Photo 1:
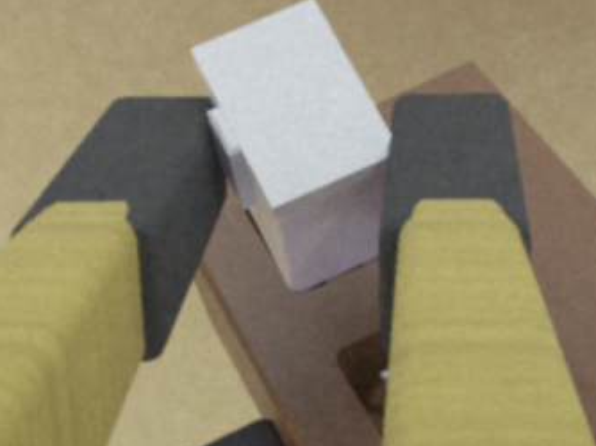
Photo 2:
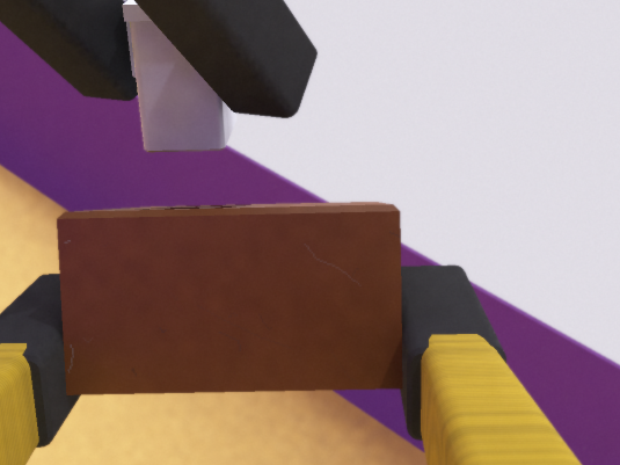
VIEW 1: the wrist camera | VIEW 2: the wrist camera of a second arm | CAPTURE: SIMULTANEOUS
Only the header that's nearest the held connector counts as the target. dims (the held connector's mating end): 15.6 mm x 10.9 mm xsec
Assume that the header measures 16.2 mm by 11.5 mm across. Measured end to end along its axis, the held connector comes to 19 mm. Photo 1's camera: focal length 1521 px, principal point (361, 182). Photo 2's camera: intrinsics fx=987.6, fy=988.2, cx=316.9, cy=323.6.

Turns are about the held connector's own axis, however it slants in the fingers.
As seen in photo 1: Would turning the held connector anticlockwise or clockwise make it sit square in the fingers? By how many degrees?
26.6° clockwise

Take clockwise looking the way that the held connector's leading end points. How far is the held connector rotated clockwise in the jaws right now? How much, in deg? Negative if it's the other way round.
-26.6
